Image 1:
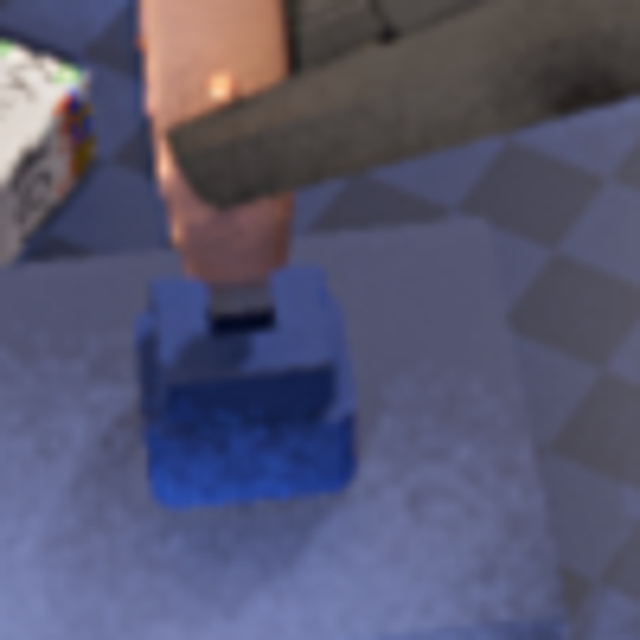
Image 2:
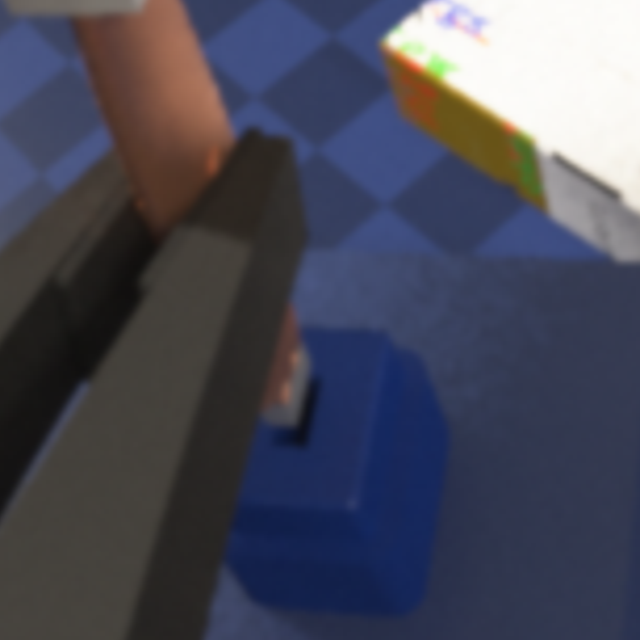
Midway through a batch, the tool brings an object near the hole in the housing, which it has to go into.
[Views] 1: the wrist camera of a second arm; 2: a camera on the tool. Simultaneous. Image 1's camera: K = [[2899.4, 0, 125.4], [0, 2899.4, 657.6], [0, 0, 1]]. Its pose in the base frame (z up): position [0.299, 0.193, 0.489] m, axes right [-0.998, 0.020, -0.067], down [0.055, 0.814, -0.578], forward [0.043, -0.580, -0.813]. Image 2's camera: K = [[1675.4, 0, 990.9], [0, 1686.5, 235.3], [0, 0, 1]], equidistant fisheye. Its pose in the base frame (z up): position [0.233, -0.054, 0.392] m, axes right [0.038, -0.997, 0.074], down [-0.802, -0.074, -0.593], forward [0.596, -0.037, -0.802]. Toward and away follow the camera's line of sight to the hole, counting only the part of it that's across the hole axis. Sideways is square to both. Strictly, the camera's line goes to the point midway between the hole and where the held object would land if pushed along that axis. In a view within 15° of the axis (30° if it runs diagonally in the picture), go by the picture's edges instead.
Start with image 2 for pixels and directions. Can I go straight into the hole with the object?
Yes. It's lined up and straight, so guide it straight in.

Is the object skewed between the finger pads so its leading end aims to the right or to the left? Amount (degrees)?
0°
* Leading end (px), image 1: [240, 302]
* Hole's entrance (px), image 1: [241, 320]
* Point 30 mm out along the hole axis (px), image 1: [230, 99]
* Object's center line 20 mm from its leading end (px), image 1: [226, 157]
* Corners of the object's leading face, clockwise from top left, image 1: [207, 296], [269, 289], [272, 308], [210, 316]
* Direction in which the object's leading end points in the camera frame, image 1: [0.10, 0.58, 0.81]
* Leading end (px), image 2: [289, 394]
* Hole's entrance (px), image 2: [296, 411]
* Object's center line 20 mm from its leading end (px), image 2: [221, 246]
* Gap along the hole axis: 2.6 mm
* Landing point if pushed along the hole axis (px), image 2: [297, 410]
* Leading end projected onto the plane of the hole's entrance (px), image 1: [241, 320]

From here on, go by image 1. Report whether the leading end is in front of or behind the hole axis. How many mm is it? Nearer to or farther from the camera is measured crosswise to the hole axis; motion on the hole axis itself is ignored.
0.0 mm
